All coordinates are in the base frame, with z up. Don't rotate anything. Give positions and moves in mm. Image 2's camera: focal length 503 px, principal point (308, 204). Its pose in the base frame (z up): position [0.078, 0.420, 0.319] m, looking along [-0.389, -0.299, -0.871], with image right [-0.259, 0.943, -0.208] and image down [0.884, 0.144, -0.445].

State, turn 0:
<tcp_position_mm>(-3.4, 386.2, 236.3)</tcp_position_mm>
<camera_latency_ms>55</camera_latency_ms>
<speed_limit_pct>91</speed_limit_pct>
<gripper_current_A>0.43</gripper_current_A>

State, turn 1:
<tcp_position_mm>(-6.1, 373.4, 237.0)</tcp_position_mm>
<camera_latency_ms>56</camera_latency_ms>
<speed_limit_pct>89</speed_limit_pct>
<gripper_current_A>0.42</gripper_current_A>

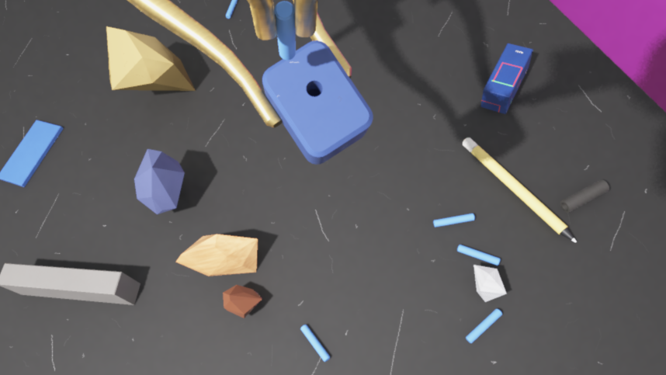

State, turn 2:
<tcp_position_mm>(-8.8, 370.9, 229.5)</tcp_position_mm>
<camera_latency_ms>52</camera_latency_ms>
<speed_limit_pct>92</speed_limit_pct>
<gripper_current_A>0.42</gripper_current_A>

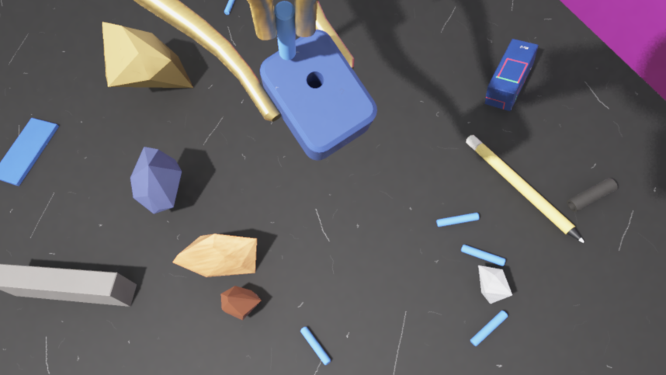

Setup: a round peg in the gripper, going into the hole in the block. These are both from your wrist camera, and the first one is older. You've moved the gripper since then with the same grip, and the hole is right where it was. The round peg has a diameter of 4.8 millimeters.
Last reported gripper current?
0.42 A
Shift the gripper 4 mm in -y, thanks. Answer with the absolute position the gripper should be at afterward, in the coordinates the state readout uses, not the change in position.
(-8.8, 366.9, 229.5)
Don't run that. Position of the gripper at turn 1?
(-6.1, 373.4, 237.0)
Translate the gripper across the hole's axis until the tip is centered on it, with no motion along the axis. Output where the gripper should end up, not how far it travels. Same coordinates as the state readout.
(-4.5, 379.6, 225.1)
